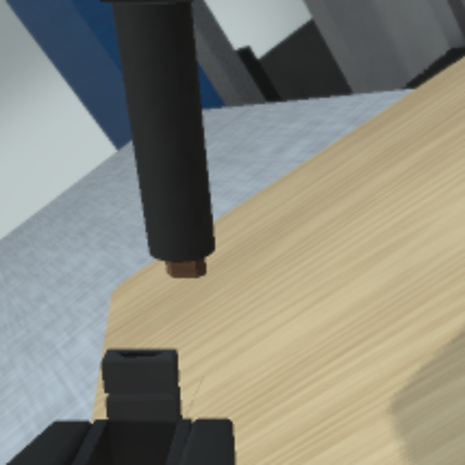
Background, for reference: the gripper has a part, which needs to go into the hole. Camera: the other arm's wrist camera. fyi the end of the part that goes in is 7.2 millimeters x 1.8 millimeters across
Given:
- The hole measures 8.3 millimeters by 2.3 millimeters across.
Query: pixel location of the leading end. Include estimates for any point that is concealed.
[185, 276]
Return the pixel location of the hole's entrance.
[139, 353]
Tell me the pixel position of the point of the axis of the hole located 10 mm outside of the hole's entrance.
[134, 297]
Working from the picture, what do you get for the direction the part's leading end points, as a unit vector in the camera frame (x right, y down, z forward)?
[0.00, 0.83, 0.56]
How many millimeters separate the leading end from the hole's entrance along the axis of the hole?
11 mm
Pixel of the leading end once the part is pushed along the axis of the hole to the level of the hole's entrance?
[189, 332]
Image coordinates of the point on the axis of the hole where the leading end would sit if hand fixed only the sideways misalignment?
[134, 293]
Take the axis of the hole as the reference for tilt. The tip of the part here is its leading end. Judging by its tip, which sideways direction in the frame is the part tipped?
Right
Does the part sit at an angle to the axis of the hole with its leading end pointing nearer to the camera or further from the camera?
further
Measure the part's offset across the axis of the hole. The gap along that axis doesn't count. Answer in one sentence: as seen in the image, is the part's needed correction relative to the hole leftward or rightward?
Its needed correction is leftward.
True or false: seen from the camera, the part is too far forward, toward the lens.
False
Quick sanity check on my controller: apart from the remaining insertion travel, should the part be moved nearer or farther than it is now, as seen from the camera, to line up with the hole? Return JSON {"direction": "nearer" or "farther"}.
{"direction": "nearer"}
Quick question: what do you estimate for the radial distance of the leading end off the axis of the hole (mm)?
12
